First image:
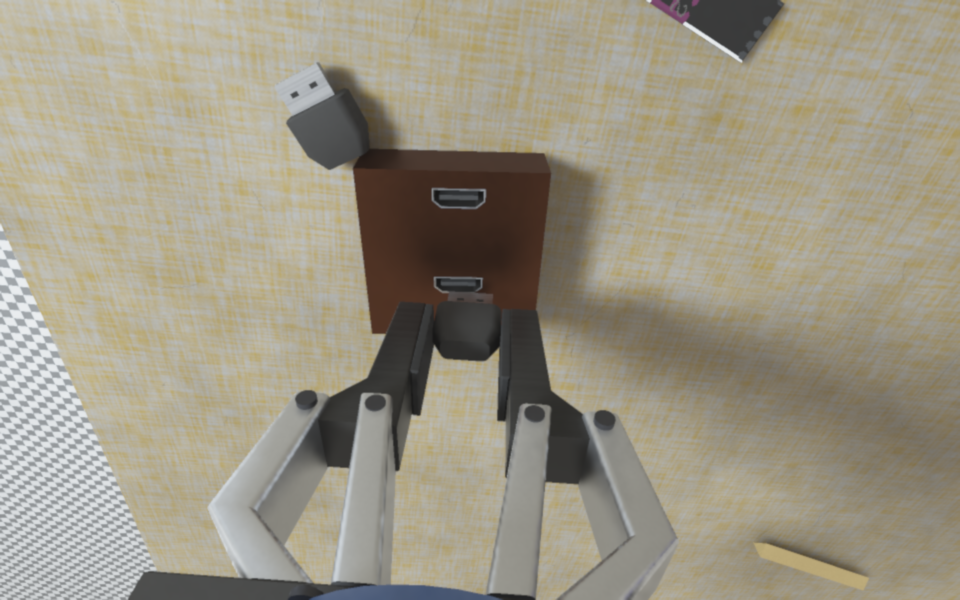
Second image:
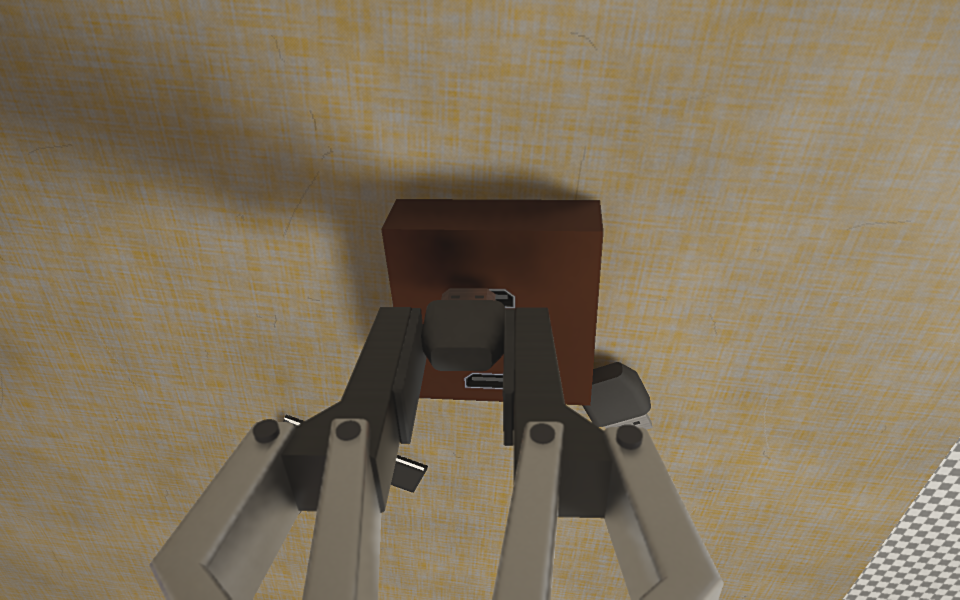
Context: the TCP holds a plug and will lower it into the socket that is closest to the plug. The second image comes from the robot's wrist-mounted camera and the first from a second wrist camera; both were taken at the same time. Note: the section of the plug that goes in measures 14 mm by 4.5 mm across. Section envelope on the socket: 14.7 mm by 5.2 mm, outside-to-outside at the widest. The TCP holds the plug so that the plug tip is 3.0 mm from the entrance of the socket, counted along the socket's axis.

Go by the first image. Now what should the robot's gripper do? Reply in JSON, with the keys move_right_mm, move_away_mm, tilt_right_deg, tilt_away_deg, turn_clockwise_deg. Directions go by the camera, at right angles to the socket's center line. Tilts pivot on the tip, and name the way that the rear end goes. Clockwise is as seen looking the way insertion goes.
{"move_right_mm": -4.2, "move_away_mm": -2.9, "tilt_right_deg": 3, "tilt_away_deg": 0, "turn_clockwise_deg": -1}
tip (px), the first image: (470, 298)
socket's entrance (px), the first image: (458, 285)
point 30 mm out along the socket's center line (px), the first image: (455, 344)
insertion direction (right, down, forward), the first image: [-0.01, -0.57, 0.82]
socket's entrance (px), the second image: (486, 298)
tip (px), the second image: (468, 295)
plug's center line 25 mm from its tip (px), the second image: (461, 356)
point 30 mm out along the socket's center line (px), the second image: (473, 372)
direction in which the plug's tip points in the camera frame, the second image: [0.05, -0.57, 0.82]
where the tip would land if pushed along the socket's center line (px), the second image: (470, 288)
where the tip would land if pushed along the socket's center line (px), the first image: (470, 293)
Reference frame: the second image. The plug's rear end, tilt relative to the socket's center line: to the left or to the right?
right
